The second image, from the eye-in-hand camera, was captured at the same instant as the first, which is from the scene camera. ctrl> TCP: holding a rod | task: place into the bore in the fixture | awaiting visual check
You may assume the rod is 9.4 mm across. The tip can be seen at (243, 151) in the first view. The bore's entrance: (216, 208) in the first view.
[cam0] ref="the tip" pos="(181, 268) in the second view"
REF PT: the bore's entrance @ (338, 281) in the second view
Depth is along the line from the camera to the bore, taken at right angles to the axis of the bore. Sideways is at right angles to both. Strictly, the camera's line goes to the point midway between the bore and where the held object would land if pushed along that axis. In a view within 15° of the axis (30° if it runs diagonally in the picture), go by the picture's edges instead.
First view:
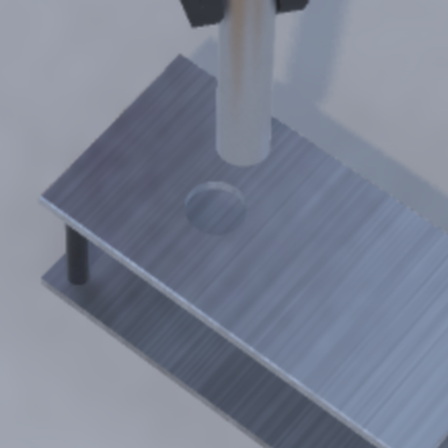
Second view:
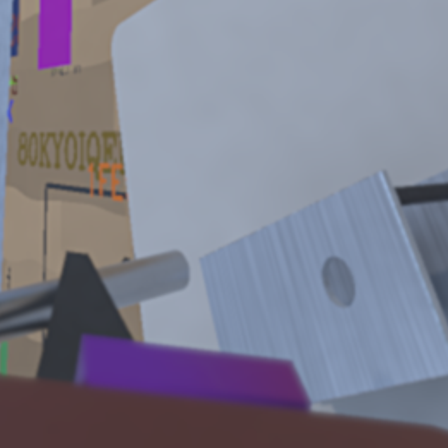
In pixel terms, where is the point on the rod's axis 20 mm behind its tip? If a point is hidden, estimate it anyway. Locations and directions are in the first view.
(245, 71)
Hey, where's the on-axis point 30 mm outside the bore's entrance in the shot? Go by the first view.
(224, 122)
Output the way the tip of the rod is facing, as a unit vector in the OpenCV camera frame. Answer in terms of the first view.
[0.05, 0.61, 0.79]
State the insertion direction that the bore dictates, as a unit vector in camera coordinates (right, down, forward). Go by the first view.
[0.01, 0.48, 0.88]
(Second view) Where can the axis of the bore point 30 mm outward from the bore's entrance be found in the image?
(254, 295)
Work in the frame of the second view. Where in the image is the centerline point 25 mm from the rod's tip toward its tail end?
(107, 288)
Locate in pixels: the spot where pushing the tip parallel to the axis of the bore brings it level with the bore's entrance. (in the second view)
(301, 252)
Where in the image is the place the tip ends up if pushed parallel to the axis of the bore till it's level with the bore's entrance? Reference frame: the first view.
(229, 273)
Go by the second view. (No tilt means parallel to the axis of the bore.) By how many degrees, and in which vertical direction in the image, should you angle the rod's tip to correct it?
5° down
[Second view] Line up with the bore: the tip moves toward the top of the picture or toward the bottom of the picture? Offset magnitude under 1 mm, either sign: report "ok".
Down
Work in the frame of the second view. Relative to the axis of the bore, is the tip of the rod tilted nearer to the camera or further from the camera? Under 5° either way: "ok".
Further
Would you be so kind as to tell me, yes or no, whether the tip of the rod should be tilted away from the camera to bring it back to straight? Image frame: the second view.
No
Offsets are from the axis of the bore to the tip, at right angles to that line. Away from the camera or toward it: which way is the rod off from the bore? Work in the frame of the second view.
away
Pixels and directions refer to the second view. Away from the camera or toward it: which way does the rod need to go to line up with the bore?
toward
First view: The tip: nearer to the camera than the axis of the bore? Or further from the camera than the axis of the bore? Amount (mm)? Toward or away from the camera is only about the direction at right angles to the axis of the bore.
14.3 mm nearer
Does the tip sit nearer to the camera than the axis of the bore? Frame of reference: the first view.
Yes
